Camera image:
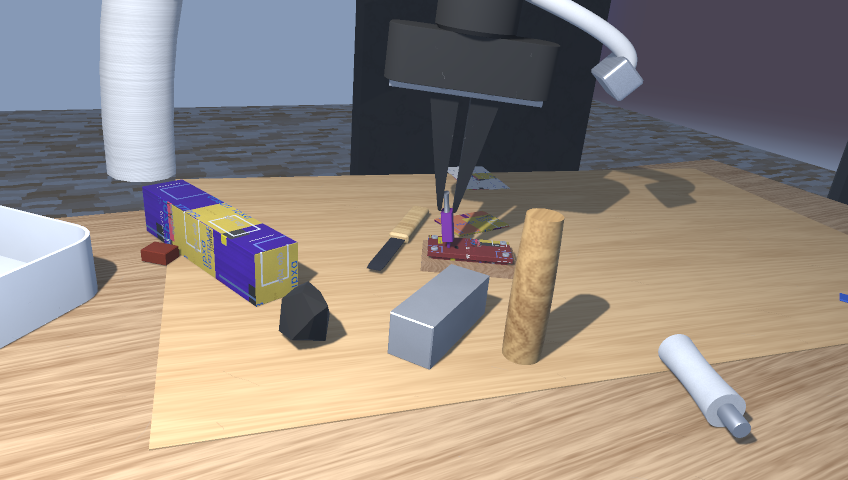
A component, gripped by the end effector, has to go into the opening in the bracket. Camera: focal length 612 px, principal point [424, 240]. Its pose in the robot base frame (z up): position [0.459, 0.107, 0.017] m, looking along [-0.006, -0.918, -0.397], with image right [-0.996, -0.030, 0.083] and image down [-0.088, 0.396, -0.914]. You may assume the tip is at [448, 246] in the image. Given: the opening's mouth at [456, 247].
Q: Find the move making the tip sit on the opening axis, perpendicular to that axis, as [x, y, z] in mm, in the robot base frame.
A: [-6.6, -0.6, 0.0]
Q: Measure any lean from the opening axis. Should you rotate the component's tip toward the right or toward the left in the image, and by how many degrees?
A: Toward the left, 8°
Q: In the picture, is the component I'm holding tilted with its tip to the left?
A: No
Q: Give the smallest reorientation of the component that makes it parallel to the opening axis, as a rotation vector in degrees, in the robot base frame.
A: [-1, -8, 0]
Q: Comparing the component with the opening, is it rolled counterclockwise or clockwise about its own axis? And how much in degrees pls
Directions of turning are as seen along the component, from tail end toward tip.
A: Can't tell exactly from this view: probably between 50° clockwise and 18° counterclockwise. A closer look or another angle would help.
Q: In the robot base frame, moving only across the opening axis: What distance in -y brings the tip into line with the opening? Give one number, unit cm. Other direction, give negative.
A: 0.1
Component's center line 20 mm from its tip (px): [447, 224]
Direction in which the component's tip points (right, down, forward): [0.06, 0.92, 0.38]
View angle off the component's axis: 67°
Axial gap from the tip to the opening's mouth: 0.0 cm
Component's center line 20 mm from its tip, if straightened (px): [451, 224]
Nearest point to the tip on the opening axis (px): [456, 247]
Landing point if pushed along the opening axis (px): [448, 247]
